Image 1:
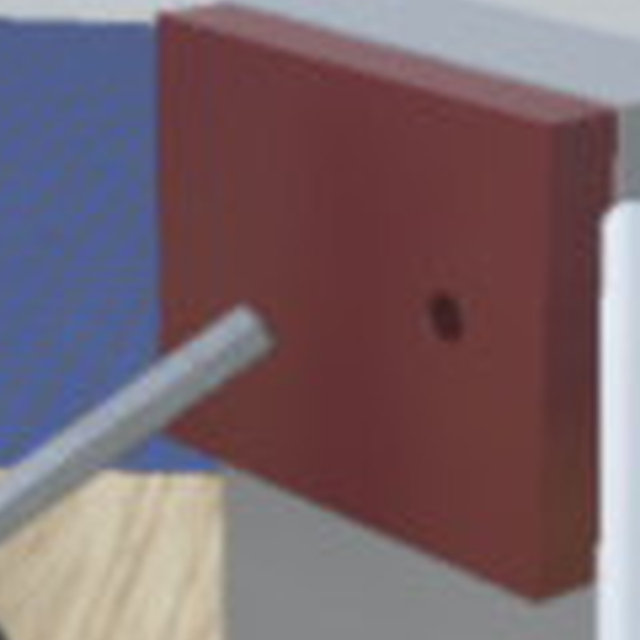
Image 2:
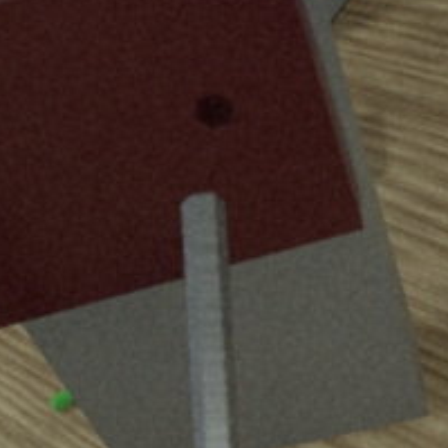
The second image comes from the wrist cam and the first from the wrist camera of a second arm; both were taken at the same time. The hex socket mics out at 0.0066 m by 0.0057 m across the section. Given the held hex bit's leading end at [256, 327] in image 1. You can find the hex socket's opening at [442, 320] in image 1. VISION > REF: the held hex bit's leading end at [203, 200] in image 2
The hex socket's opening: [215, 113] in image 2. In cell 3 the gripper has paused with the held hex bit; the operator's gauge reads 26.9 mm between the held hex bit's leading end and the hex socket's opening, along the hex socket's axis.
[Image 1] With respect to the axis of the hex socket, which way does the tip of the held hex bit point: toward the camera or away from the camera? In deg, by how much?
toward, 16°
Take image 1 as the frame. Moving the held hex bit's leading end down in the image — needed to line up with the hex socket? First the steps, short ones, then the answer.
Tip at [256, 327], hex socket at [442, 320]
Gap along the axis ≈ 26.9 mm
Pushed straight in, it lands at [442, 281]
Its miss has a component of 37.8 px up in the image
Scale that way ≈ 8.58 px/mm
Offset = 37.8 / 8.58 = 4.4 mm
Answer: yes
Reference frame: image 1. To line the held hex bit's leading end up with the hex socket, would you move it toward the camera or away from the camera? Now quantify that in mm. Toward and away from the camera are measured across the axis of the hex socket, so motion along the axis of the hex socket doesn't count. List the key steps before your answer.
Image 1: tip at [256, 327], hex socket at [442, 320]
Image 2: tip at [203, 200], hex socket at [215, 113]
Let g be the gap along the axis, d the offset away from image 1's camera, and s the offset downward in image 1
s ≈ -4.4 mm
In image 1 it looks 19.7 mm out along the axis: 0.77 g + 0.63 d + 0.01 s = 19.7
In image 2 it looks -1.7 mm across the axis (right is positive): -0.73 d + 0.68 s = -1.7
Solving: g = 27.1 mm, d = -1.8 mm
Answer: away, 1.8 mm
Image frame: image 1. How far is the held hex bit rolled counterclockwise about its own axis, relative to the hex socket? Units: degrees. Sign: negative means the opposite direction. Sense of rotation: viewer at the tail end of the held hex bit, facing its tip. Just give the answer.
-19
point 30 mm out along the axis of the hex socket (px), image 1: [234, 375]
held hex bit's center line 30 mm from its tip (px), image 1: [30, 489]
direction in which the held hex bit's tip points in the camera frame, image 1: [0.70, -0.53, 0.48]
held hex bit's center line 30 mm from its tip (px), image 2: [214, 406]
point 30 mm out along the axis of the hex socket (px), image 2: [215, 240]
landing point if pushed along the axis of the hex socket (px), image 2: [203, 88]
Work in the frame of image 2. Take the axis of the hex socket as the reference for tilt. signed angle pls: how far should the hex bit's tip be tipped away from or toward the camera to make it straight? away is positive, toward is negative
+25°
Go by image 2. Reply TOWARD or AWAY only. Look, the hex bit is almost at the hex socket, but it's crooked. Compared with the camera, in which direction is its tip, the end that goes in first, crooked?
TOWARD
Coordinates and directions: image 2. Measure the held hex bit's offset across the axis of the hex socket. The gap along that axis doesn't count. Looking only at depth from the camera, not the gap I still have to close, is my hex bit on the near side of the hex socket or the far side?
It's on the near side.
